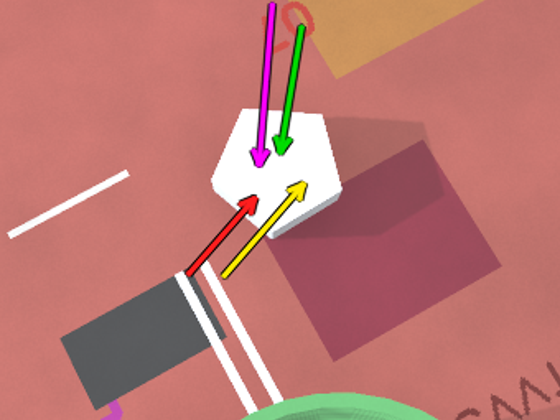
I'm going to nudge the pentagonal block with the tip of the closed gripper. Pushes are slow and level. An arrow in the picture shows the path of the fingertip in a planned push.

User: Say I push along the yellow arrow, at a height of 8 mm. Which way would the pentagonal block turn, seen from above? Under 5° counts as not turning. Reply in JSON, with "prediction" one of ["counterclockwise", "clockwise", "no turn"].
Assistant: {"prediction": "counterclockwise"}
